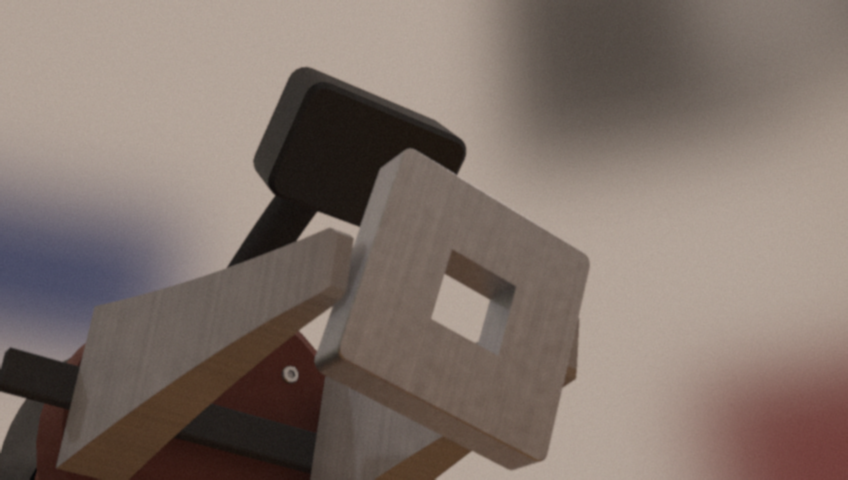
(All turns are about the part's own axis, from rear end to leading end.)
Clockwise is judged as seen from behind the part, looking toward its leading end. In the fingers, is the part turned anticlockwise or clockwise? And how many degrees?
10 deg anticlockwise
